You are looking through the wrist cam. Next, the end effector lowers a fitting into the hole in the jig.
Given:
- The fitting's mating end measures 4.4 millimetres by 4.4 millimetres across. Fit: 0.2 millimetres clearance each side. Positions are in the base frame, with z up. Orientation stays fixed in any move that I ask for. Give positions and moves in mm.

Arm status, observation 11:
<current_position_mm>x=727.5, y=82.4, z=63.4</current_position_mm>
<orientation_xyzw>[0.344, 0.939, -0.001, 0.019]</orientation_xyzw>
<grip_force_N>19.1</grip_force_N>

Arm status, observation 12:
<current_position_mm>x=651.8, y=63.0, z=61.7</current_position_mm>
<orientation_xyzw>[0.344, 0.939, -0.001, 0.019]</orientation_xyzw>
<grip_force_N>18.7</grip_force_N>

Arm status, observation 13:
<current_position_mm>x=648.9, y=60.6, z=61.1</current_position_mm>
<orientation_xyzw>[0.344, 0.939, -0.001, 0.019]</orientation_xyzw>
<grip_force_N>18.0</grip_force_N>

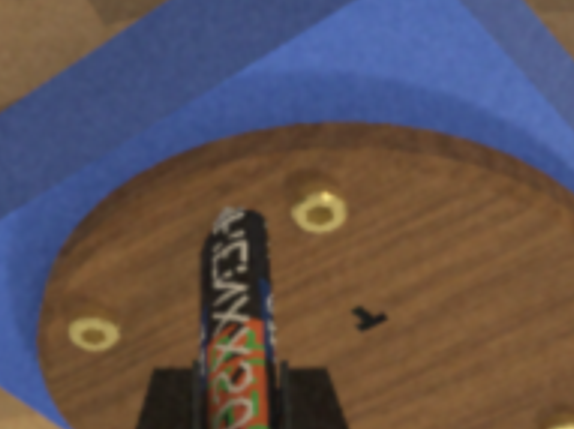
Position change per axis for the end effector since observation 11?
x=-78.6, y=-21.8, z=-2.3
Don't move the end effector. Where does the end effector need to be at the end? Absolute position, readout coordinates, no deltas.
x=648.9, y=60.6, z=61.1
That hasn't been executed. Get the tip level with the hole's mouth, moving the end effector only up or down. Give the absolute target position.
x=648.9, y=60.6, z=59.5
